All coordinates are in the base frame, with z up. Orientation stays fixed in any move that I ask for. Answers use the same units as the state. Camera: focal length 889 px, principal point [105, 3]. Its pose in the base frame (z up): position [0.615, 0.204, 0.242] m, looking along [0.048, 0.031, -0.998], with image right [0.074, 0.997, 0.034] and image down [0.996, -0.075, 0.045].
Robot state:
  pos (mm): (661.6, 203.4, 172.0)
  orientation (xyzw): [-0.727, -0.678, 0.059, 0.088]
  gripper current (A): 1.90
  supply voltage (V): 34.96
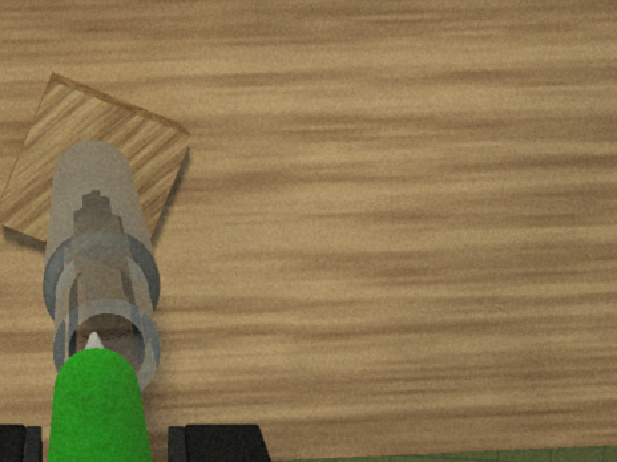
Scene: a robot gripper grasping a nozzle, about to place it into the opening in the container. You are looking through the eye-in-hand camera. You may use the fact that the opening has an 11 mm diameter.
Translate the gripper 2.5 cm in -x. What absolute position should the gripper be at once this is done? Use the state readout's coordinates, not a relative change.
(636.6, 203.4, 172.0)
